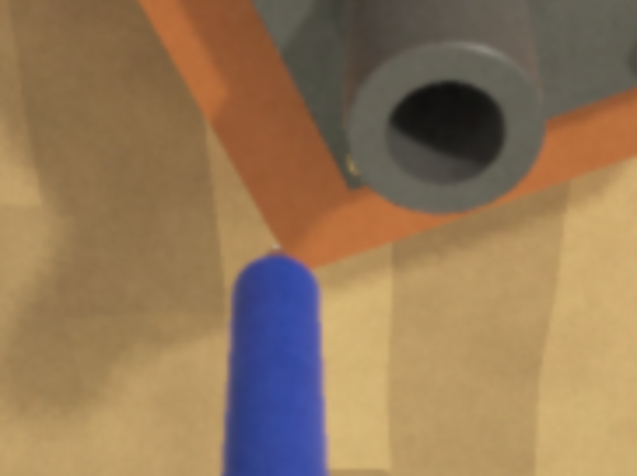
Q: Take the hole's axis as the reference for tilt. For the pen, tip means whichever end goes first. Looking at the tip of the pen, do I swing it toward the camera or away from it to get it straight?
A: Toward
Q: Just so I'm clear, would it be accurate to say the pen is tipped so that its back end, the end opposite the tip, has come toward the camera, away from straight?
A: Yes
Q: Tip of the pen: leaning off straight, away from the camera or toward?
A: Away
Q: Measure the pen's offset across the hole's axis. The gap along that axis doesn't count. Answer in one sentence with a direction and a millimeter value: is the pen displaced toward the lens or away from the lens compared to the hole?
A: It is displaced 2.2 mm toward the lens.
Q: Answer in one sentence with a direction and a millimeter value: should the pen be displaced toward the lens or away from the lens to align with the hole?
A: It should be displaced 2.2 mm away from the lens.
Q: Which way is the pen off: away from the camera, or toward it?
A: toward
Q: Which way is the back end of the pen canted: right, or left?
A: It's canted right.
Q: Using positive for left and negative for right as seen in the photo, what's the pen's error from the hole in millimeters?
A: +19.4 mm
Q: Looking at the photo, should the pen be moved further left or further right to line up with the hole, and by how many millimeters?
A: Further right, 19.4 mm
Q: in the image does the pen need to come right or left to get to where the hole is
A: right
